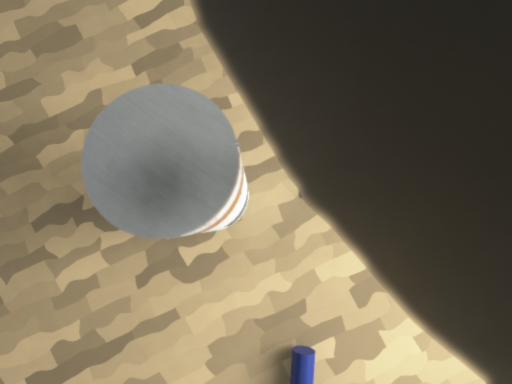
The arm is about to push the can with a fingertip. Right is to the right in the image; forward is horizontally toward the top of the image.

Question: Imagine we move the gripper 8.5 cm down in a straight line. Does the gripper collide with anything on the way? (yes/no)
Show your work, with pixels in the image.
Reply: Path of the gripper's tip: [324, 173] to [294, 195]
Height above the table: 12.9 cm to 4.4 cm
Nothing is in the way.
Answer: no
